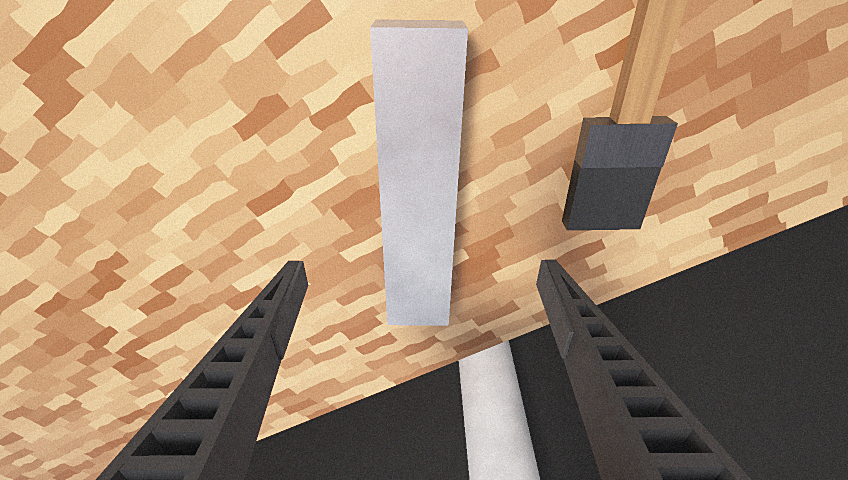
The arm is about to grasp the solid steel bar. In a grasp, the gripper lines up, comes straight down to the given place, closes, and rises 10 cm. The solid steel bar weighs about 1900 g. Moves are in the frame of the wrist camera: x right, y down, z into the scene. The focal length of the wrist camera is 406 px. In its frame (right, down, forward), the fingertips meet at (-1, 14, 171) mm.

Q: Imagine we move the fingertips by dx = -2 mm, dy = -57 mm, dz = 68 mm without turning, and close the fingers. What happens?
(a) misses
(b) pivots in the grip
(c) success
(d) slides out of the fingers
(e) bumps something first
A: b
